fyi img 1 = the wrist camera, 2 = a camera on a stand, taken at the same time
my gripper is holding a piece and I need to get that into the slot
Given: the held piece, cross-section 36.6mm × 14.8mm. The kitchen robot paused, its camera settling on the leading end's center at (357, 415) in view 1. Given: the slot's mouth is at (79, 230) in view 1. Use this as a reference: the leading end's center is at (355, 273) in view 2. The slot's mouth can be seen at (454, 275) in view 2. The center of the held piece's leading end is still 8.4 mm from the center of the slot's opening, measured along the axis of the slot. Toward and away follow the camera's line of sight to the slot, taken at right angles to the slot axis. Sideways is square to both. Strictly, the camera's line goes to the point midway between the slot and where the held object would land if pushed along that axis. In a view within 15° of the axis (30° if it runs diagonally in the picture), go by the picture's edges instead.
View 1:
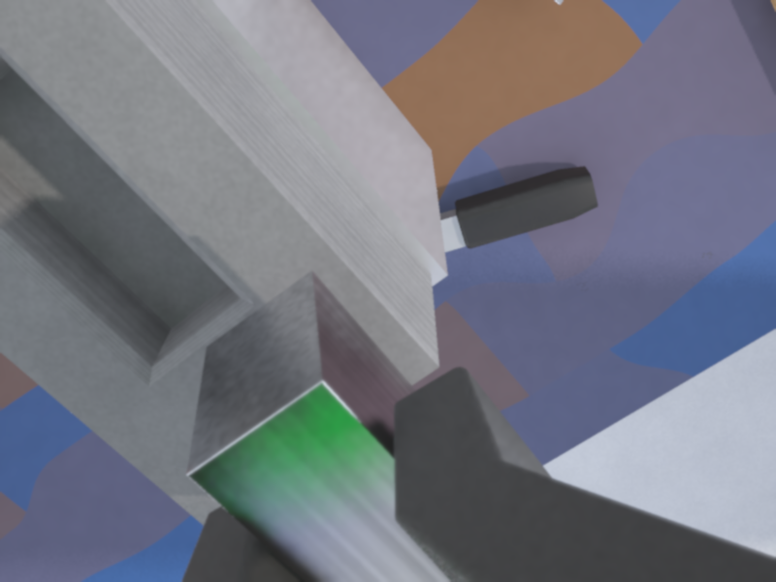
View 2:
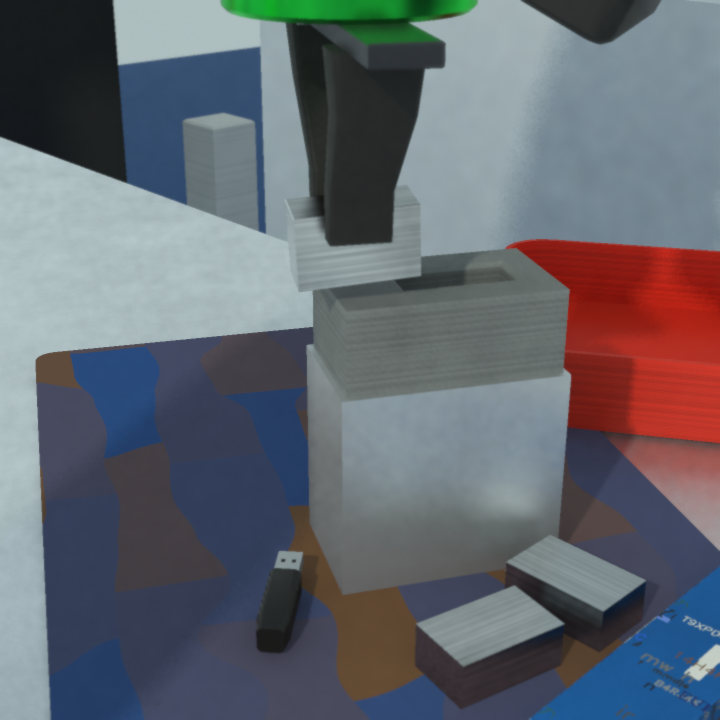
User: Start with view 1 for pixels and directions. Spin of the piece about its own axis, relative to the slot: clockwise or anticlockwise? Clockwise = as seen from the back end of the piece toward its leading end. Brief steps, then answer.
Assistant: Across its leading end, its midline runs from (308, 448) to (407, 380)
Matched to the slot, that would run from (310, 450) to (405, 378)
So it's rolled about 3° clockwise
Answer: clockwise
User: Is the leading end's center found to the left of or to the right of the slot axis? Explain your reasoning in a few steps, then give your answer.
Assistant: Leading end at (357, 415), slot at (79, 230)
Gap along the axis ≈ 8.4 mm
Pushed straight in, it lands at (360, 377)
Its miss has a component of 314.9 px to the right
Scale that way ≈ 8.25 px/mm
Offset = 314.9 / 8.25 = 38.2 mm
Answer: right
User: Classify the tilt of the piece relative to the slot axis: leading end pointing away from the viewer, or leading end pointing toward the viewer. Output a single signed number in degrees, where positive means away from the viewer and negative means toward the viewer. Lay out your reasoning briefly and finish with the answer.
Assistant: Leading end at (357, 415)
20 mm back along its center line: (375, 530)
If it were straight, that would be at (348, 533)
The difference has a component of 10.6 px toward the viewer
At about 8.23 px/mm, that's 10.6 / 8.23 = 1.3 mm
Its back end leans asin(1.3 / 20) = 4° that way, so its leading end points away from the viewer
Answer: 4
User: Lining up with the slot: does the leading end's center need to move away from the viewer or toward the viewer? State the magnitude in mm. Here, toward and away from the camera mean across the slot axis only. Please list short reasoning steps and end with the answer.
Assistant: View 1: leading end at (357, 415), slot at (79, 230)
View 2: leading end at (355, 273), slot at (454, 275)
Let g be the gap along the axis, d the offset away from view 1's camera, and s the offset to the right in view 1
s ≈ 38.2 mm
In view 1 it looks -3.9 mm out along the axis: 0.5 g + 0.8 d - 0.32 s = -3.9
In view 2 it looks -0.3 mm out along the axis: 0.94 g + 0.22 d - 0.24 s = -0.3
Solving: g = 8.2 mm, d = 5.3 mm
Answer: toward, 5.3 mm
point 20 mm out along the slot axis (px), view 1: (7, 308)
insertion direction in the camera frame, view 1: [0.01, -0.44, 0.90]
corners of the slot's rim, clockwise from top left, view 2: (390, 272), (500, 262), (519, 278), (405, 289)
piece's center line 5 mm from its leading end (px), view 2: (354, 258)
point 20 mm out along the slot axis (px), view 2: (456, 214)
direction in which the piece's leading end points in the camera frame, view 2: [0.04, 0.86, 0.50]
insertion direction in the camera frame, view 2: [0.00, 0.92, 0.39]
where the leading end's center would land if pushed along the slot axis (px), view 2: (355, 299)
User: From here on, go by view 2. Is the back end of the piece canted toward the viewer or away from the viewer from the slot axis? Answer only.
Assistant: toward
